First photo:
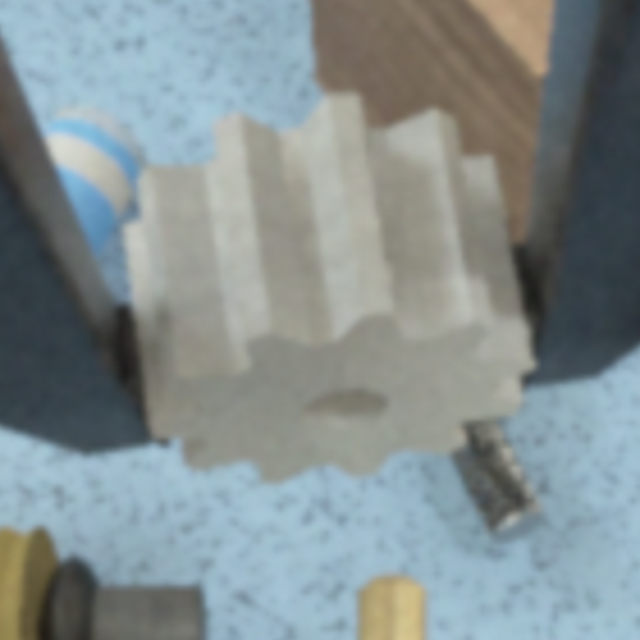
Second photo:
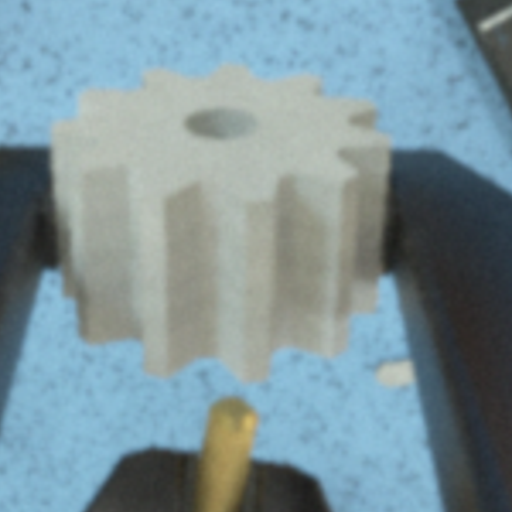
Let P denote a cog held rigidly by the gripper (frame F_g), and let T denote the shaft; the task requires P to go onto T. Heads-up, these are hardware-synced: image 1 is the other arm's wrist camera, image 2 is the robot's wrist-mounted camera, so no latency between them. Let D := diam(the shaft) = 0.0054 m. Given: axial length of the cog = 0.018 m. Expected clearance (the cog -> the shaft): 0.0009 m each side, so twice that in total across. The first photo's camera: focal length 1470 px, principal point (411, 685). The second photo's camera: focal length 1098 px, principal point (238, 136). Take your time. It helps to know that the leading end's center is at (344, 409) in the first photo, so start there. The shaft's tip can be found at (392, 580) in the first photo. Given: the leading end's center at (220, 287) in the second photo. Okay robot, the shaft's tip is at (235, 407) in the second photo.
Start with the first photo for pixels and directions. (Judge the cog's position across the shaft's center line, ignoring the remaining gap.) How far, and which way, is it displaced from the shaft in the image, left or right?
3.9 mm left

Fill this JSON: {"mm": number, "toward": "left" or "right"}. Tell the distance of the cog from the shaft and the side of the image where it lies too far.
{"mm": 3.9, "toward": "left"}

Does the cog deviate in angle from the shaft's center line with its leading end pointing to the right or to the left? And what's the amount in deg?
Right, 9°
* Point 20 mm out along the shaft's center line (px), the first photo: (393, 345)
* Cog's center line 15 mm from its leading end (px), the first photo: (317, 242)
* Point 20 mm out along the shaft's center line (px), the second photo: (269, 244)
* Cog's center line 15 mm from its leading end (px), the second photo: (221, 150)
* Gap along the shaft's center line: 14.4 mm
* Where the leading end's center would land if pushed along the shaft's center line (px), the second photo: (198, 402)
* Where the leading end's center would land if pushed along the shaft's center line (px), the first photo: (342, 580)

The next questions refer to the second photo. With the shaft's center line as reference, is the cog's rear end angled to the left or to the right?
Left

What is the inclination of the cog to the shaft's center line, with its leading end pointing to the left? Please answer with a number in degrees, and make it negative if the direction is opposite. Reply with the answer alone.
-9
